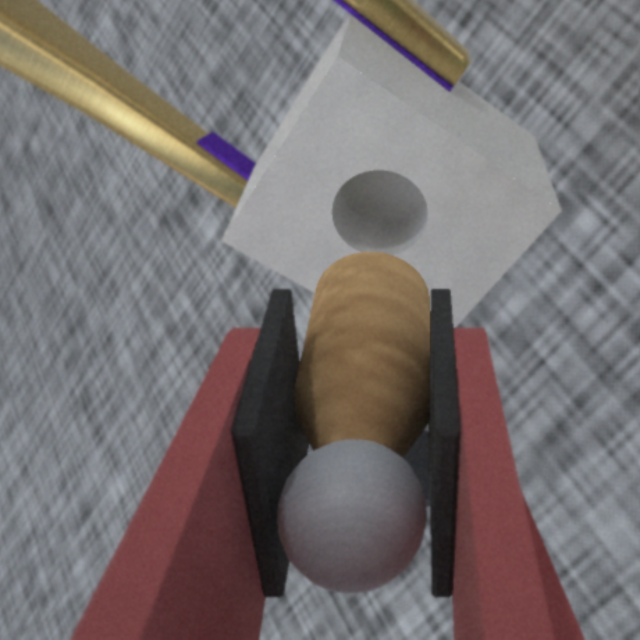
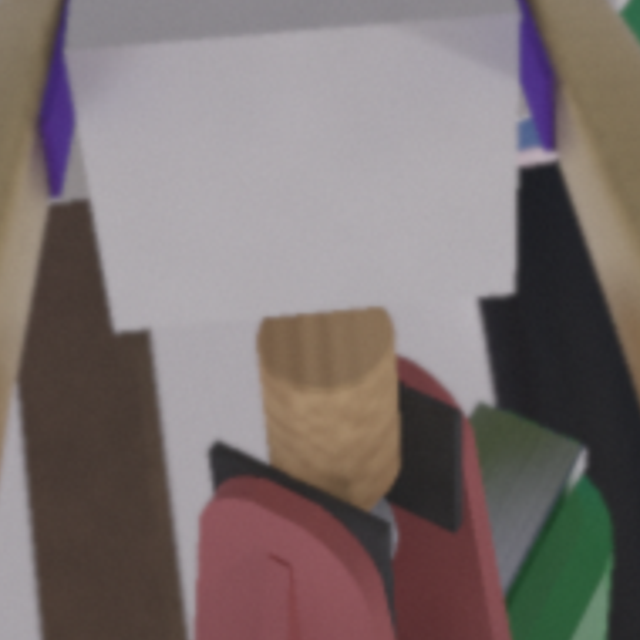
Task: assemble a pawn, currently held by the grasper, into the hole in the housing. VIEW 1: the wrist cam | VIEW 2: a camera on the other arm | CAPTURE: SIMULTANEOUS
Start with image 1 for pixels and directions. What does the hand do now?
It's lined up and straight, so slide it straight in.

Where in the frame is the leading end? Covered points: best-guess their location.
(372, 299)

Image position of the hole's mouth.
(380, 214)

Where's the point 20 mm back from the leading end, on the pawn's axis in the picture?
(363, 399)

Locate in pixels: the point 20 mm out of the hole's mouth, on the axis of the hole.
(374, 280)

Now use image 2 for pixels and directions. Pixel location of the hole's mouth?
(313, 168)

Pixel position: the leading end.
(325, 334)

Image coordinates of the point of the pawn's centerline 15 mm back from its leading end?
(332, 423)

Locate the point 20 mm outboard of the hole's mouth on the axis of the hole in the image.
(323, 304)

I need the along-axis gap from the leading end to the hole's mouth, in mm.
24.7

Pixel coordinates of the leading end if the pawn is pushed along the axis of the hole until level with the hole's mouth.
(313, 168)

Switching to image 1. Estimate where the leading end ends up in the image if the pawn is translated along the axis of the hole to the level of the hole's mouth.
(380, 215)

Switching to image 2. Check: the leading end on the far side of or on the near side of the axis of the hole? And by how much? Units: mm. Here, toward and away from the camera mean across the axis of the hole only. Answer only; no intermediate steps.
0.0 mm

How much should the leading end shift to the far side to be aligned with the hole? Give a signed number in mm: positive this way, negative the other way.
0.0
